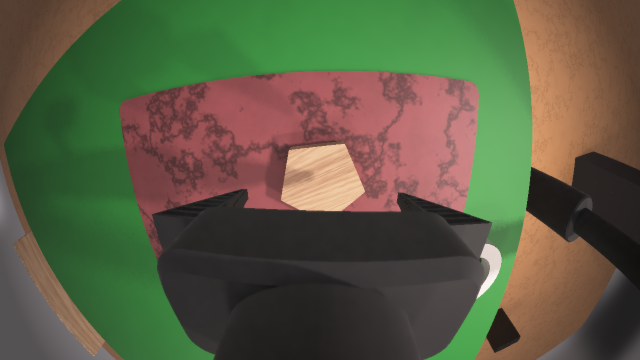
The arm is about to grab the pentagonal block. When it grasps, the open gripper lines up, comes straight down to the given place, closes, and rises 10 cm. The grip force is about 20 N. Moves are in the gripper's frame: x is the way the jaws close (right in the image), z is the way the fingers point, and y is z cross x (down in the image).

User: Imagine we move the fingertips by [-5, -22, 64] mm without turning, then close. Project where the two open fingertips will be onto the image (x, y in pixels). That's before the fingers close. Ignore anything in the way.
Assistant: [261, 146] and [375, 149]

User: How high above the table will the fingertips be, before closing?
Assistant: 3 mm

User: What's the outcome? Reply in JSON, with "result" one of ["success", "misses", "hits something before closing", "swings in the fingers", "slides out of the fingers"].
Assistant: {"result": "success"}

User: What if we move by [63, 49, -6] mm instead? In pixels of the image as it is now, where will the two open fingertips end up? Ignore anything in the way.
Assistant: [332, 257] and [457, 252]

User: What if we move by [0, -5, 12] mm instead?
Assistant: [251, 181] and [394, 185]

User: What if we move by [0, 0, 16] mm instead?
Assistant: [254, 186] and [391, 189]

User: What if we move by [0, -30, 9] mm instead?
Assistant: [248, 150] and [398, 154]
